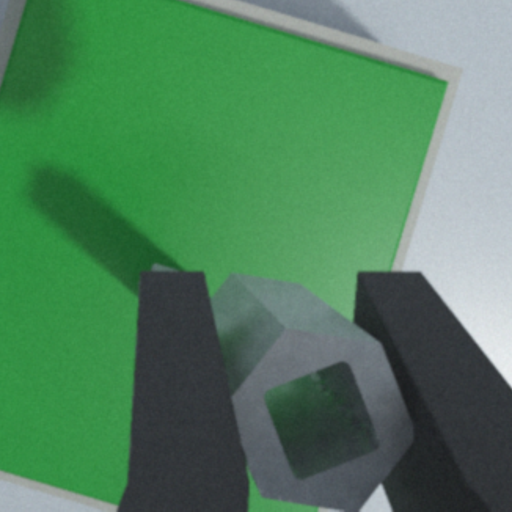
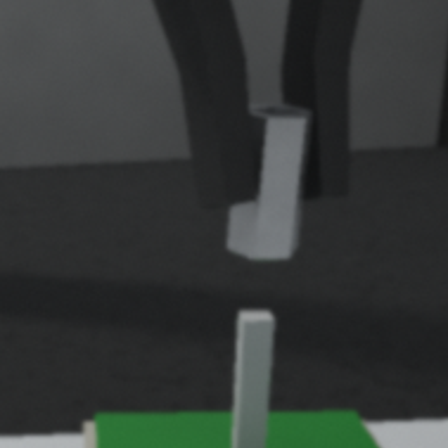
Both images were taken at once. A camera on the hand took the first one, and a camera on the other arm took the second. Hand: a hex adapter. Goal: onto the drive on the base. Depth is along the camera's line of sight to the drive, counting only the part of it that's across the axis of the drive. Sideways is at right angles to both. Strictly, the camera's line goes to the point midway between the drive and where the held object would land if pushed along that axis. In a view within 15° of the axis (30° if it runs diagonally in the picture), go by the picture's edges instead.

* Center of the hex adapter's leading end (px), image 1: (256, 338)
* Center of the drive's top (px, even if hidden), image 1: (192, 372)
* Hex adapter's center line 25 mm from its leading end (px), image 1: (317, 415)
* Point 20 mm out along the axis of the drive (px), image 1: (215, 445)
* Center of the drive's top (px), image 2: (256, 315)
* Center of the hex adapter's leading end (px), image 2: (262, 249)
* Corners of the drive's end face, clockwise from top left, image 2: (238, 311), (268, 311), (274, 320), (243, 320)
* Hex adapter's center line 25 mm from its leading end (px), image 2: (275, 118)
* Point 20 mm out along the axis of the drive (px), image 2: (262, 220)
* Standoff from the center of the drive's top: 16.7 mm
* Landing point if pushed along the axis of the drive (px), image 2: (257, 331)
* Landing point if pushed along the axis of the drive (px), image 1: (231, 292)
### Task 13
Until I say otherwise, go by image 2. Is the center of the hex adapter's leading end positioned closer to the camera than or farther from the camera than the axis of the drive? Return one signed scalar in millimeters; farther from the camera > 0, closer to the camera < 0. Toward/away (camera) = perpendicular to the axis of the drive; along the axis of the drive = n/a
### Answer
-10.3
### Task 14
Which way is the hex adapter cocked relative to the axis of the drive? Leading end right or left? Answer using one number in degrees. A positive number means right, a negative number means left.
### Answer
-2
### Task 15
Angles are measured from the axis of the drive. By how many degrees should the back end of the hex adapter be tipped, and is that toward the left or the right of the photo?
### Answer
2°, toward the left.
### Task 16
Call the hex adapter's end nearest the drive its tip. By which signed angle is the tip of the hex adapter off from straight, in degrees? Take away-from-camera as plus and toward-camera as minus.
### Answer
+5°
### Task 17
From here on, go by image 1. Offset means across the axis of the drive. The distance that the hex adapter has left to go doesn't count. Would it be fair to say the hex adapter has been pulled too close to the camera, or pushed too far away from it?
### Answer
pulled
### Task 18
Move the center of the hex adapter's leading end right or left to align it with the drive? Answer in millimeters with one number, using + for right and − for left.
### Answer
-7.7
